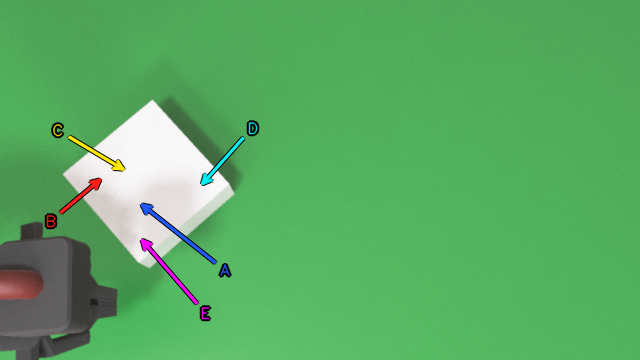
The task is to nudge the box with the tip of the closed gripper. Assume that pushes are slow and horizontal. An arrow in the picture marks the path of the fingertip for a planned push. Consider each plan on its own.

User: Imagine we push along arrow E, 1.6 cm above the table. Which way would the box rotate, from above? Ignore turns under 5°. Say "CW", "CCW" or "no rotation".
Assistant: CW

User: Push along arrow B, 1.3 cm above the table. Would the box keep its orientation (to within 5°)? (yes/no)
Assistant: no

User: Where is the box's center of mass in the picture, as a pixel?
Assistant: [150, 184]
